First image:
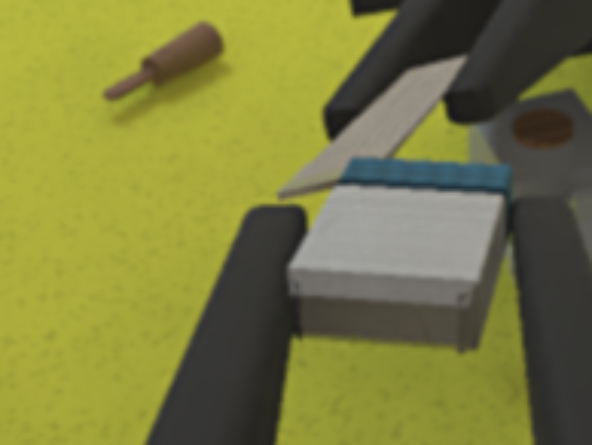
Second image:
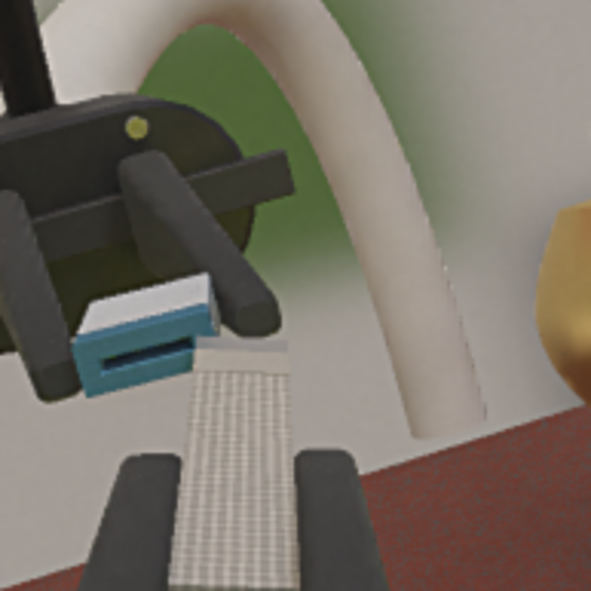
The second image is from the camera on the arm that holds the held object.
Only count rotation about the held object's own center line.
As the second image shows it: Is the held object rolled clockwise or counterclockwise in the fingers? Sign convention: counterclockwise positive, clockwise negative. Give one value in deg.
-4
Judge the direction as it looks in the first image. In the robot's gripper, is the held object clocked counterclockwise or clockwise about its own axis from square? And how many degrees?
4° counterclockwise
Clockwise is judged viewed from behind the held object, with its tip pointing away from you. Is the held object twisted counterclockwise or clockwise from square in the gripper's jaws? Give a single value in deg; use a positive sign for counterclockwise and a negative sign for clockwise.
-4
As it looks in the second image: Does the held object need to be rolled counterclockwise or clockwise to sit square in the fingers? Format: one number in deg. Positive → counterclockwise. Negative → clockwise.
+4
